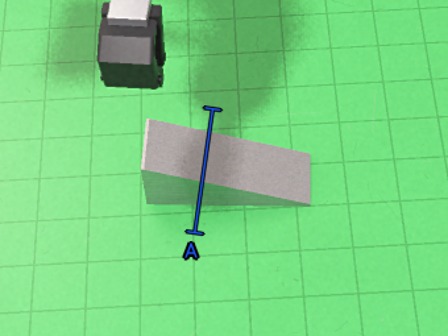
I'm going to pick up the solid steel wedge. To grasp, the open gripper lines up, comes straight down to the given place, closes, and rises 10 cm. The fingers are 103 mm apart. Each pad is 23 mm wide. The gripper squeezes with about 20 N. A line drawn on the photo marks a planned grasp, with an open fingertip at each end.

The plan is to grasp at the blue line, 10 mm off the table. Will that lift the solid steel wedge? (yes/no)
yes
